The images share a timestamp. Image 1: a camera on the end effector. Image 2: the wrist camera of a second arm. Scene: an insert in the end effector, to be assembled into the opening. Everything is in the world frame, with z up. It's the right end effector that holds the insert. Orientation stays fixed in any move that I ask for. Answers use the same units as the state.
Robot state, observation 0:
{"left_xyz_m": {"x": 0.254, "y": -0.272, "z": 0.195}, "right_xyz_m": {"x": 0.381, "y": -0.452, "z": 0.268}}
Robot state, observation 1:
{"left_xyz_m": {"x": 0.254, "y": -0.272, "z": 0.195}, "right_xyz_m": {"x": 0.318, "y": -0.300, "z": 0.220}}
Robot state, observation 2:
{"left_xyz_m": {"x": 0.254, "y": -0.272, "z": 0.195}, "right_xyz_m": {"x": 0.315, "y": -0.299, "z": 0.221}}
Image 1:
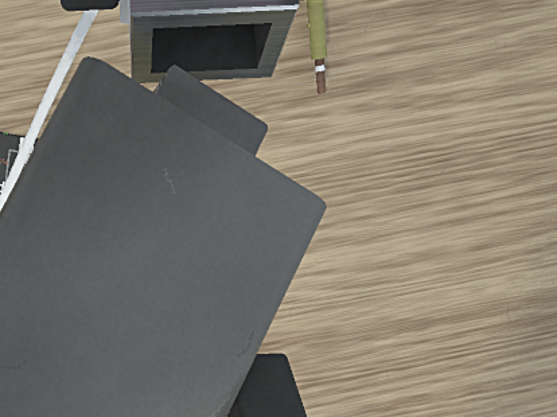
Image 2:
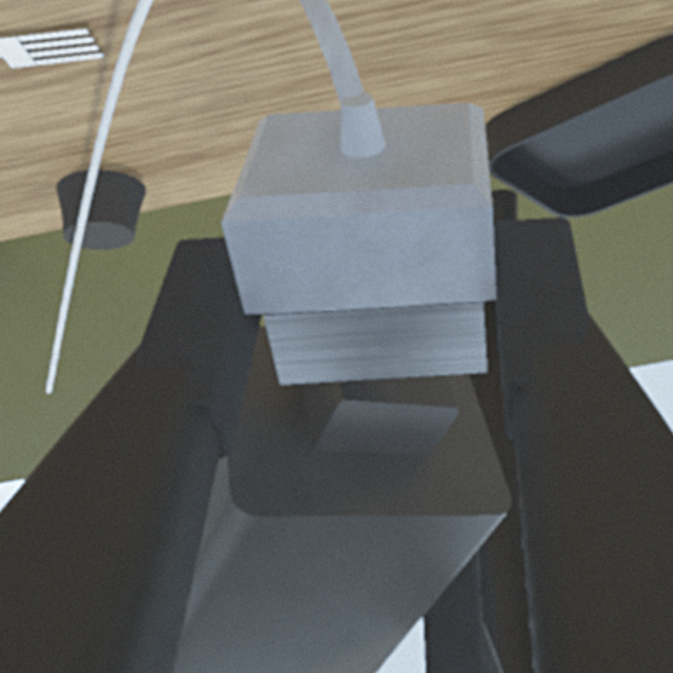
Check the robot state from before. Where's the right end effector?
{"x": 0.315, "y": -0.299, "z": 0.221}

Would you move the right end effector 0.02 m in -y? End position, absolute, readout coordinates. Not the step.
{"x": 0.315, "y": -0.319, "z": 0.221}
